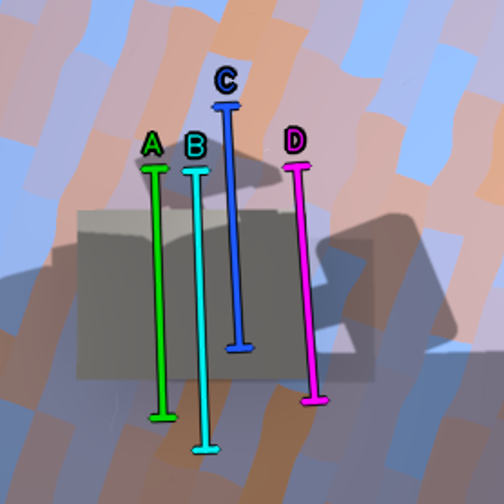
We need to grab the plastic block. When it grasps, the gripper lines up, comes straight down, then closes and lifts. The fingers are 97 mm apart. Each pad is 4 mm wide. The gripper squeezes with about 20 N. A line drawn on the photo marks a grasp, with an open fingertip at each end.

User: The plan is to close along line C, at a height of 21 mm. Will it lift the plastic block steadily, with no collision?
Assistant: No
